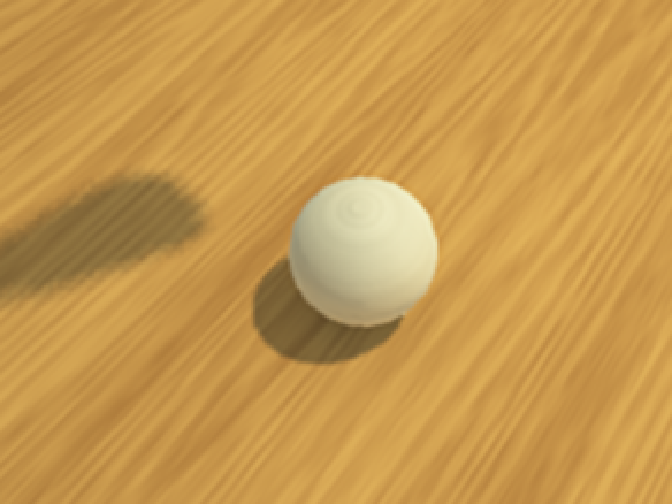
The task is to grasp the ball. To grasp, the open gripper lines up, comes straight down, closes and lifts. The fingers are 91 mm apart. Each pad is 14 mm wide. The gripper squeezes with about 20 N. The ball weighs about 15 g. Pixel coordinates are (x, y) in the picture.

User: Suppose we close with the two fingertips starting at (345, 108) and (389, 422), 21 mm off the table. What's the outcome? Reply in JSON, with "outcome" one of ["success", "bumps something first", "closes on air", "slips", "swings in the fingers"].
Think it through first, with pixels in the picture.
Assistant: Way in: clear.
The fingers overlap it by 15 mm from their tips.
Width at the pads: 35 mm
Once gripped, the pads press on it about 10° from head-on.
Weight: about 15 g
Center of mass: (363, 251), 0 mm horizontally from the middle of where it's gripped
The pads can hold that.
Answer: {"outcome": "success"}
